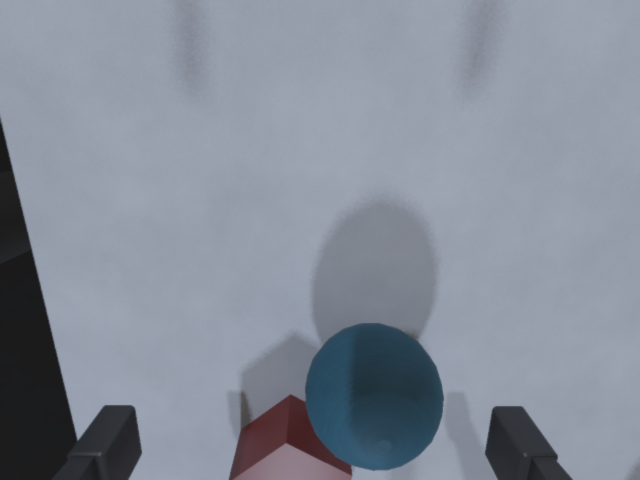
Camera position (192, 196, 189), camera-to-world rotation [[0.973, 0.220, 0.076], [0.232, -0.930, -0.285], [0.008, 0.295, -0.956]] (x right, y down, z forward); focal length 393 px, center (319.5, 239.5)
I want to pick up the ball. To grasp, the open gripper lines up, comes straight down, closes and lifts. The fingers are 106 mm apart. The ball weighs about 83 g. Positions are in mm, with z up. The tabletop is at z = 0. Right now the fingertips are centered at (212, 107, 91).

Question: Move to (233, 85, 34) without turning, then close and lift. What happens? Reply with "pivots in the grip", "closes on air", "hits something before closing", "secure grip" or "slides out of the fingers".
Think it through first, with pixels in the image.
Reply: Open fingertips: (235, 381) and (463, 382)
Their height above the table: 34 mm
Way in: clear.
The fingers overlap it by 31 mm from their tips.
Width at the pads: 63 mm
Once gripped, the pads press on it about 10° from head-on.
Weight: about 83 g
Center of mass: (372, 392), 7 mm horizontally from the middle of where it's gripped
The pads can hold that.
Answer: secure grip

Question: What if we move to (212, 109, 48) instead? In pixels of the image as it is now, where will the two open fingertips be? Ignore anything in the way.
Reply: (185, 346) and (444, 347)

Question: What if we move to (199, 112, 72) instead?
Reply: (126, 370) and (434, 371)
